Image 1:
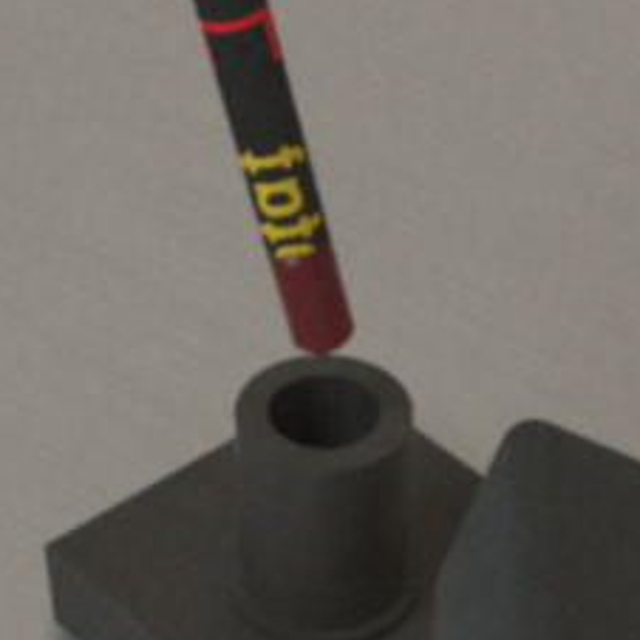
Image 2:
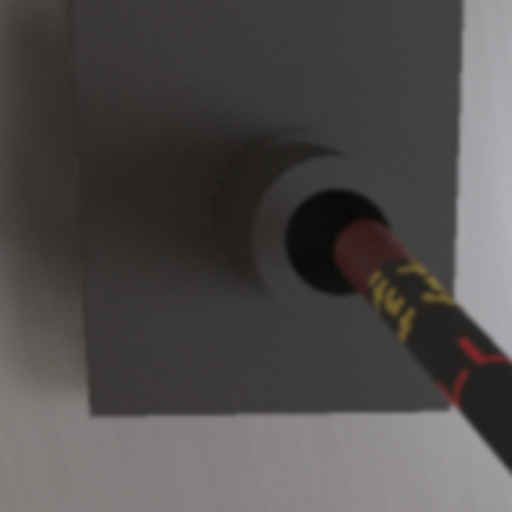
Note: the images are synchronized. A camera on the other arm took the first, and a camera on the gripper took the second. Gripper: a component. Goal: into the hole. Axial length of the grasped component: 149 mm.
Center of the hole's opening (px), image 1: (324,411)
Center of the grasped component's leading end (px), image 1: (325,340)
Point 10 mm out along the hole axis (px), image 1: (324,350)
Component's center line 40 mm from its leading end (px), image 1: (243,48)
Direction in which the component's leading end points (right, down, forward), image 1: [0.20, 0.74, 0.64]
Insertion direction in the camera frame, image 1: [-0.04, 0.71, 0.71]
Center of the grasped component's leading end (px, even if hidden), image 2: (362,248)
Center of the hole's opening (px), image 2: (339,242)
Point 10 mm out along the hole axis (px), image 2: (353,252)
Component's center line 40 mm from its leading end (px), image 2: (475,374)
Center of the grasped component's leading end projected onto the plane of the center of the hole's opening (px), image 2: (345,236)
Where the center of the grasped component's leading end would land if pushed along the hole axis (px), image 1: (324,416)
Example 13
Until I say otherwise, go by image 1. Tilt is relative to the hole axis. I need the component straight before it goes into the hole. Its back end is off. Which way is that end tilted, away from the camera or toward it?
Away from the camera.
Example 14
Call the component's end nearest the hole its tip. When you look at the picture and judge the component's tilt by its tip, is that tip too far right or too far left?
The tip is too far right.
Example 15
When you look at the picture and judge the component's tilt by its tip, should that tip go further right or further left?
The tip should go further left.
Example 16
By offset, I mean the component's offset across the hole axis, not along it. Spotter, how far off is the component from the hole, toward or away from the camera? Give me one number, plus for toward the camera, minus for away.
+1.1 mm
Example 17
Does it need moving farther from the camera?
Yes.
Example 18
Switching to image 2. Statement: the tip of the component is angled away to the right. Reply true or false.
false
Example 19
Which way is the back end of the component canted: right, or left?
It's canted right.
